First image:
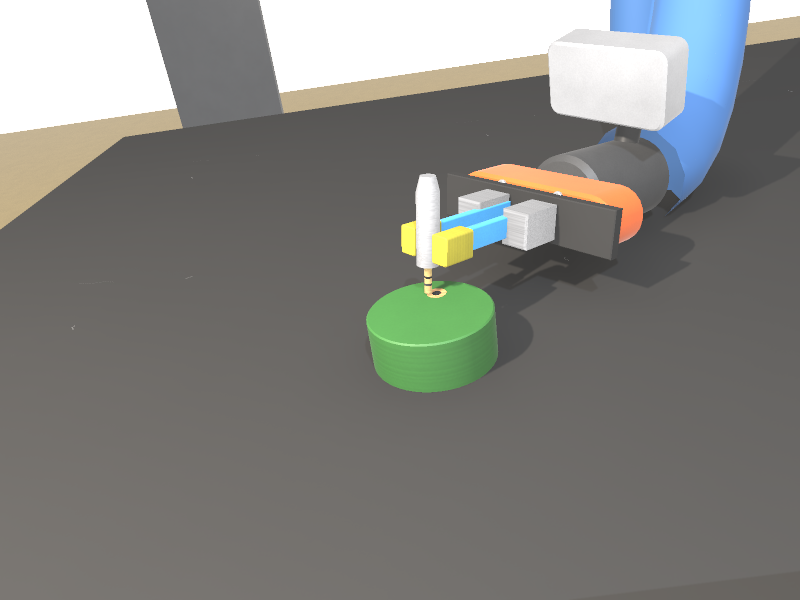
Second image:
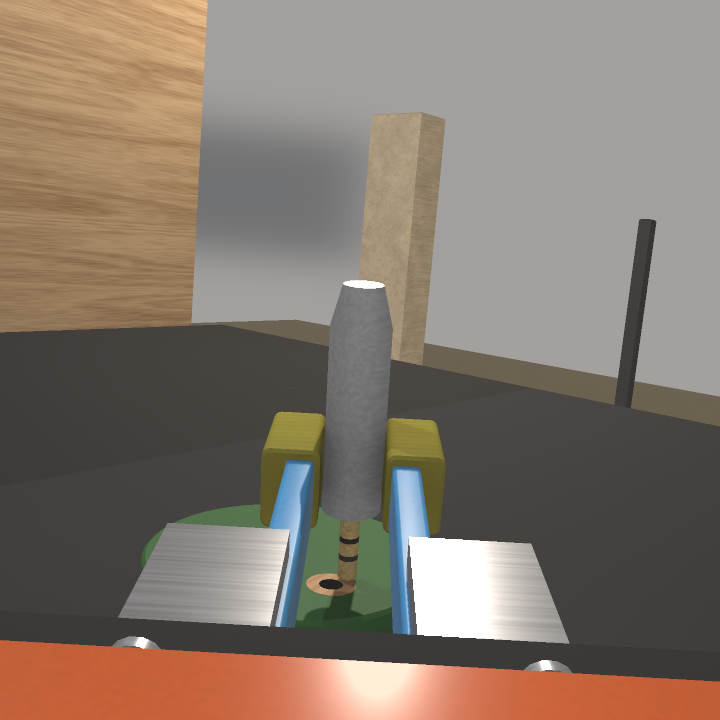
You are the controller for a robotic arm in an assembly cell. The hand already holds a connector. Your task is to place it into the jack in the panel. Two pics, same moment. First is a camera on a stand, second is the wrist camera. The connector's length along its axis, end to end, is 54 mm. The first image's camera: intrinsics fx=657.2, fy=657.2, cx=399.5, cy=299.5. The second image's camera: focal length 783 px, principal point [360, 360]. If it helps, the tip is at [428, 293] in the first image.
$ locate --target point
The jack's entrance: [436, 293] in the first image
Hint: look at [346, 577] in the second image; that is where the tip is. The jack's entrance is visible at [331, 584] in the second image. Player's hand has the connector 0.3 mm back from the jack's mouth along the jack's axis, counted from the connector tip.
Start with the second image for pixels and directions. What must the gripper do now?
Swing the connector's top 8° away from the viewer, pivoting on its tip. Move the connector 3 mm to the left and 3 mm toward the viewer. Then slide it straight in.
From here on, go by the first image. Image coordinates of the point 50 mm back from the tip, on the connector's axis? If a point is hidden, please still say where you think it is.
[427, 184]
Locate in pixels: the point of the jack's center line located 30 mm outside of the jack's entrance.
[429, 231]
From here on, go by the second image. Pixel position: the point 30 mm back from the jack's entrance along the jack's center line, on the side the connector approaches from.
[344, 419]
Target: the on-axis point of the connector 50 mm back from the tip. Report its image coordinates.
[362, 306]
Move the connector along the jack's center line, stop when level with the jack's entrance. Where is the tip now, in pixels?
[346, 579]
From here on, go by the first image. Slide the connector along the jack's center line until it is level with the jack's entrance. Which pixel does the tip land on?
[428, 293]
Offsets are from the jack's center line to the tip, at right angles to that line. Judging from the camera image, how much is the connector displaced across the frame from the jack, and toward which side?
4 mm toward the left
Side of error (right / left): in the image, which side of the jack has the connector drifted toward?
Left
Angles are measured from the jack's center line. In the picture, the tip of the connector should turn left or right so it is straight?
right
